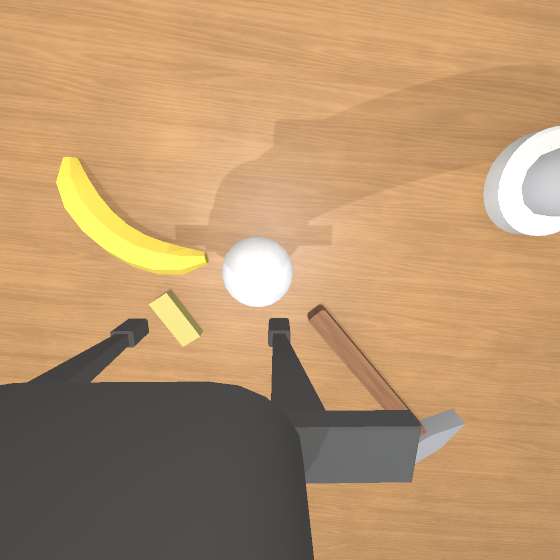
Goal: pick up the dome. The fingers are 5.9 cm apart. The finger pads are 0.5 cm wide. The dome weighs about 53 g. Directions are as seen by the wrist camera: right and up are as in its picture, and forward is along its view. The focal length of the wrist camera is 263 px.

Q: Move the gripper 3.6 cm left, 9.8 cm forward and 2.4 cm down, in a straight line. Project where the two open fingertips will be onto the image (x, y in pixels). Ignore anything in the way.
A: [163, 333] and [232, 333]

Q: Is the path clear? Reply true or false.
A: true

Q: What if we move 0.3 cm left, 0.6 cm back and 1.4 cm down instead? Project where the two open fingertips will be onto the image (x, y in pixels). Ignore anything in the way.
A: [135, 356] and [261, 356]

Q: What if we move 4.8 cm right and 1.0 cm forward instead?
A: [249, 322] and [359, 322]

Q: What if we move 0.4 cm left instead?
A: [140, 325] and [260, 325]

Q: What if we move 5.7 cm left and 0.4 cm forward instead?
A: [40, 324] and [158, 324]

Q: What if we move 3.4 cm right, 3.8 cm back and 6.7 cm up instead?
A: [190, 150] and [360, 151]

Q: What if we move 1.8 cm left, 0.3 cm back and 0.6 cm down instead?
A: [108, 338] and [231, 337]

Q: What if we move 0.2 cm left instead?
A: [144, 325] and [264, 325]

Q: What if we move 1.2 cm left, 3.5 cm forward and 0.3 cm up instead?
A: [157, 311] and [251, 310]
